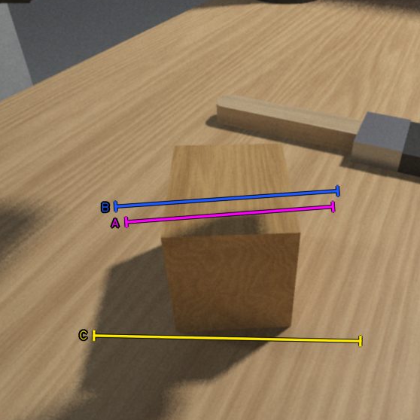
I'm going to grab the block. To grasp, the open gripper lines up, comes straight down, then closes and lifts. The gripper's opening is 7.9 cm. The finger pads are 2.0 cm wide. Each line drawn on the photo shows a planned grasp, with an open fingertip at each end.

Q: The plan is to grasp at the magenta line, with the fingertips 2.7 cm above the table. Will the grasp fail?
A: No
